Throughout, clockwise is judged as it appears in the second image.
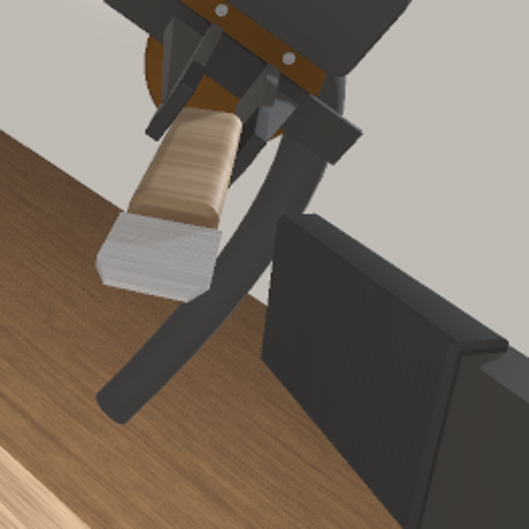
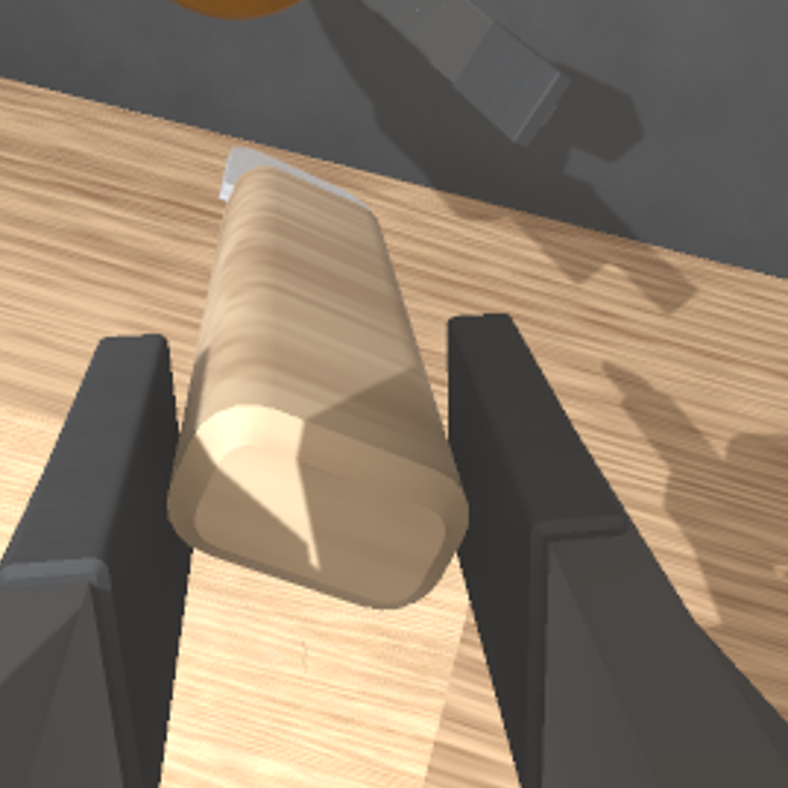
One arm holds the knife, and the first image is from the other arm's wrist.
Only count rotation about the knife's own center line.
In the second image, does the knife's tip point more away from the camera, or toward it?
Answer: away

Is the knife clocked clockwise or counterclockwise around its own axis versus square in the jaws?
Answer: clockwise

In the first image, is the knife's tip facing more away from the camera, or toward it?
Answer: toward
